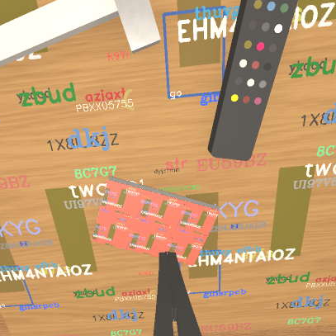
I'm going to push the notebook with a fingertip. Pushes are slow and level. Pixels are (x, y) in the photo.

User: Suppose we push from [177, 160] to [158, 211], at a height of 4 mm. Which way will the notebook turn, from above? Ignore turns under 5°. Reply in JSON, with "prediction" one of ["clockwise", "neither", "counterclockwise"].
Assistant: {"prediction": "neither"}
